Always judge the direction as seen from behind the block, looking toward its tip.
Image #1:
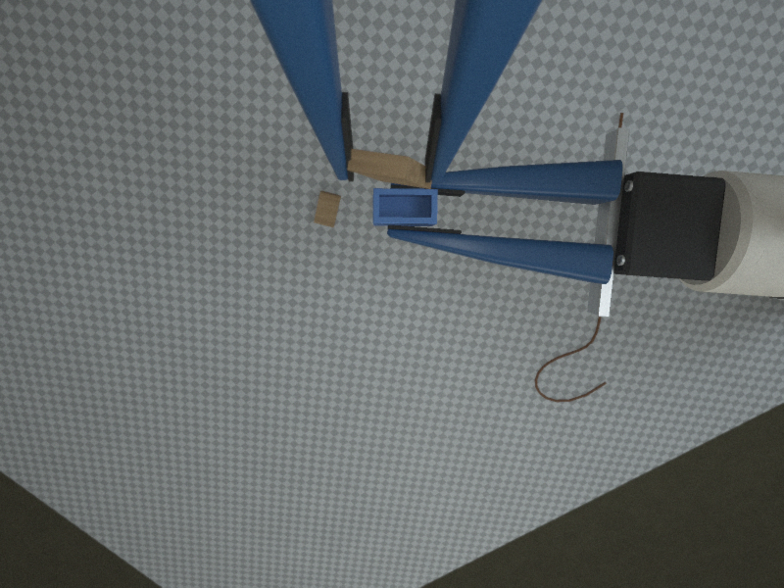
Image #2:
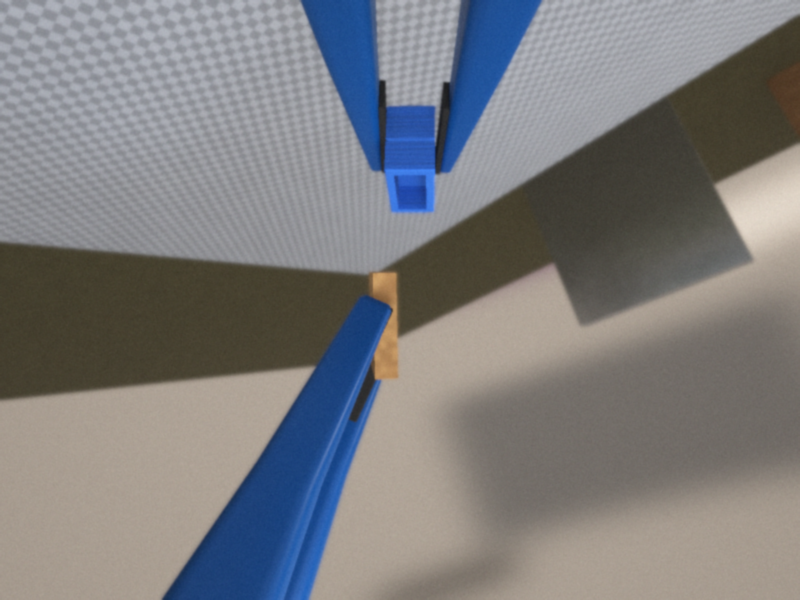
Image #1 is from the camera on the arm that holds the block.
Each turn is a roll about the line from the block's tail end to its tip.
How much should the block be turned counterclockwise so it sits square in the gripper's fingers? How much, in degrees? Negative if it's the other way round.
10.0
